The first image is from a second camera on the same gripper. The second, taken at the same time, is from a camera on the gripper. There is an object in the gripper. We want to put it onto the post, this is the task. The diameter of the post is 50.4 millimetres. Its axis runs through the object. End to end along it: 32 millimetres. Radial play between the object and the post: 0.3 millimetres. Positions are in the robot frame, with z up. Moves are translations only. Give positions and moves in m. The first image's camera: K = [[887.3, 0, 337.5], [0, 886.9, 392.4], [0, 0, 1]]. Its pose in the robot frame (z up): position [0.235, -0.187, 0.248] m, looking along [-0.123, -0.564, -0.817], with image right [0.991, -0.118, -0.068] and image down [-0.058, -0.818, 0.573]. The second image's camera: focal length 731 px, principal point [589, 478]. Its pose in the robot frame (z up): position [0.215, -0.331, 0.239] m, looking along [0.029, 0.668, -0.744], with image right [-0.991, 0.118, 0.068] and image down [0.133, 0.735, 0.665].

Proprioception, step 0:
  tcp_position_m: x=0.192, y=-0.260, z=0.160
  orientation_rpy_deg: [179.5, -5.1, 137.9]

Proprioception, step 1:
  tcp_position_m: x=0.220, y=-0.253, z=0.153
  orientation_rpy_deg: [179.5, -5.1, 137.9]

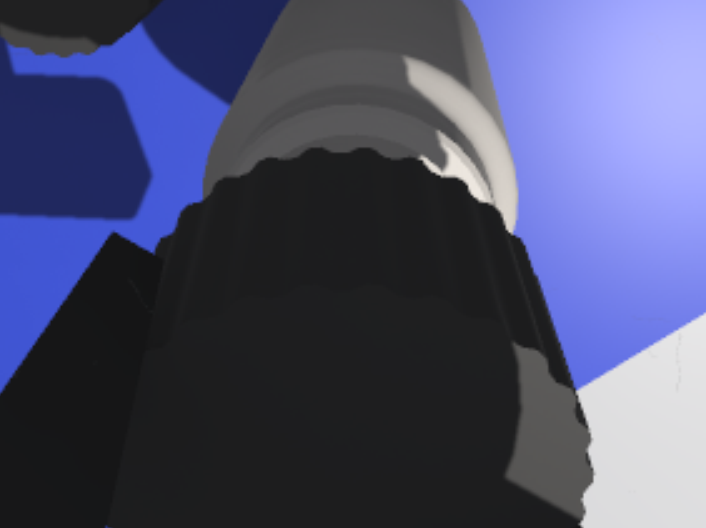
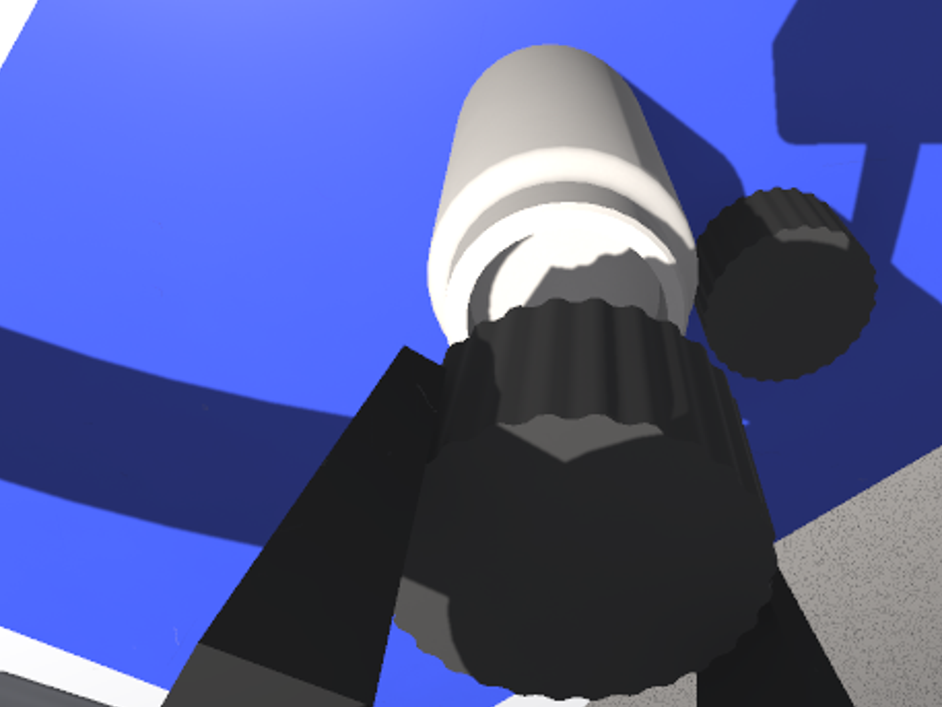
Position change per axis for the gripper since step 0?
x=0.028, y=0.007, z=-0.007
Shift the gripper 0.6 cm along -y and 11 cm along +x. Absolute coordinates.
x=0.330, y=-0.259, z=0.153
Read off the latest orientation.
[179.5, -5.1, 137.9]
